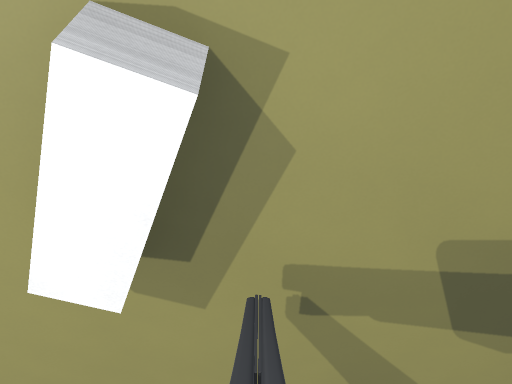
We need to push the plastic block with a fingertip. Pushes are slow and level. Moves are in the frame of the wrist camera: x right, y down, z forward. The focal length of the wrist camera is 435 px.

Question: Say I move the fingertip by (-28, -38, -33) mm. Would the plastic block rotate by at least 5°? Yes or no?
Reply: Yes

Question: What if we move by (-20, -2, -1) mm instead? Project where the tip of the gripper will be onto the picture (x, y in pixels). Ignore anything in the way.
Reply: (193, 302)

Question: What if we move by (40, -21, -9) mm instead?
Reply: (398, 242)
